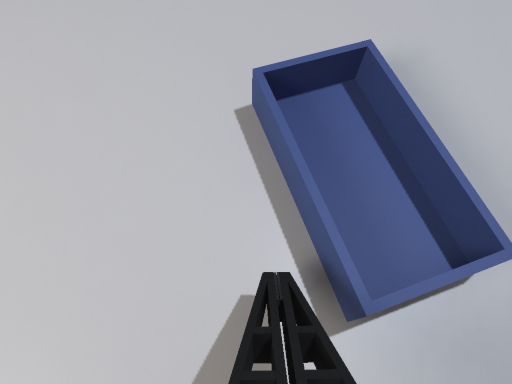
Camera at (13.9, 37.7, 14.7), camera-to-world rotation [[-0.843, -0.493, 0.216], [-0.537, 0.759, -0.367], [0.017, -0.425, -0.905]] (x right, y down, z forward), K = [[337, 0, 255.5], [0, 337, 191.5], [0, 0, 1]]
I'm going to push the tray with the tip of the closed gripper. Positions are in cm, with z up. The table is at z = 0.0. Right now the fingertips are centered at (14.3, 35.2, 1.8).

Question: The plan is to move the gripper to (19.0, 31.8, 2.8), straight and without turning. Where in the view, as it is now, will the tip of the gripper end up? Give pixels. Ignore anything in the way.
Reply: (223, 145)

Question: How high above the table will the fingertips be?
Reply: 2.8 cm

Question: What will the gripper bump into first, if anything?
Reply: Nothing
